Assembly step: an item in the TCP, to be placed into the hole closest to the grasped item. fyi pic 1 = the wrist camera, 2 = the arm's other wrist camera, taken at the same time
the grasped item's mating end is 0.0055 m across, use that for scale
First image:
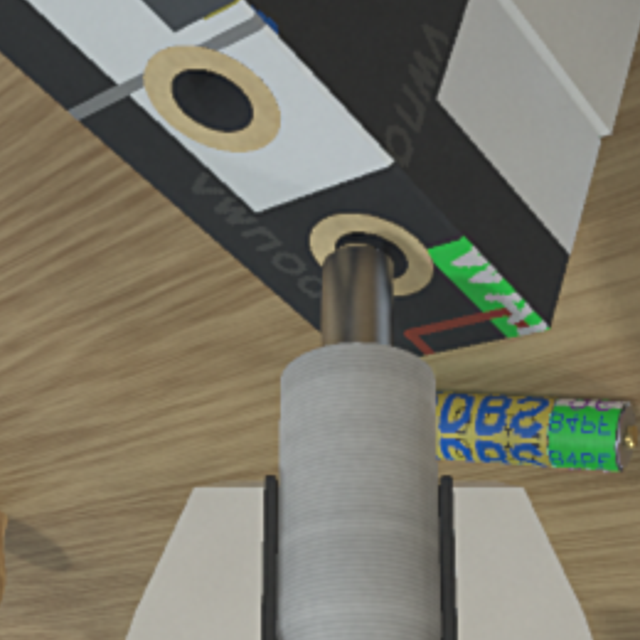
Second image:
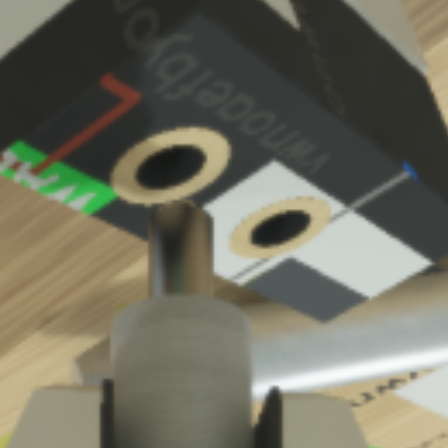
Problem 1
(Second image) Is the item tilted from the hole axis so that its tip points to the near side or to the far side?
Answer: Far side

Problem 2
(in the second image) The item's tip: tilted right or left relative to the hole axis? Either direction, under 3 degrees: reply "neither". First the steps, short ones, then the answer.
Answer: Tip at [181, 213]
20 mm back along its center line: [181, 429]
If it were straight, that would be at [249, 423]
The difference has a component of 66.2 px left
At about 12.46 px/mm, that's 66.2 / 12.46 = 5.3 mm
Its rear end leans asin(5.3 / 20) = 15° that way, so its tip points right
Final answer: Right

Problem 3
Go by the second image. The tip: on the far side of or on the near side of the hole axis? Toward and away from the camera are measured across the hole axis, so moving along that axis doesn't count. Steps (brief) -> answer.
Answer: The second image: tip at [181, 213], hole at [170, 167]
The first image: tip at [357, 258], hole at [371, 256]
Let g be the gap along the axis, d the offset away from the second image's camera, and s the offset to the right in the second image
s ≈ -0.4 mm
In the second image it looks 3.9 mm out along the axis: 0.85 g + 0.53 d = 3.9
In the first image it looks 0.5 mm out along the axis: 0.83 g - 0.51 d + 0.23 s = 0.5
Solving: g = 2.6 mm, d = 3.1 mm
Final answer: Far side
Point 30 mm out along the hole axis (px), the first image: [260, 591]
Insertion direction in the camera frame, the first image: [0.28, -0.91, 0.32]
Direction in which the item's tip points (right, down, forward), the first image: [0.00, -0.94, 0.33]
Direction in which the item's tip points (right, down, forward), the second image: [0.00, -0.94, 0.33]
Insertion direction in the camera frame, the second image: [-0.27, -0.92, 0.29]
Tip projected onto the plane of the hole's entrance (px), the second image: [172, 188]
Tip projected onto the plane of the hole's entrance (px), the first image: [366, 230]

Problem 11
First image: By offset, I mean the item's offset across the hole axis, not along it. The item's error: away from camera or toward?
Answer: Toward the camera.
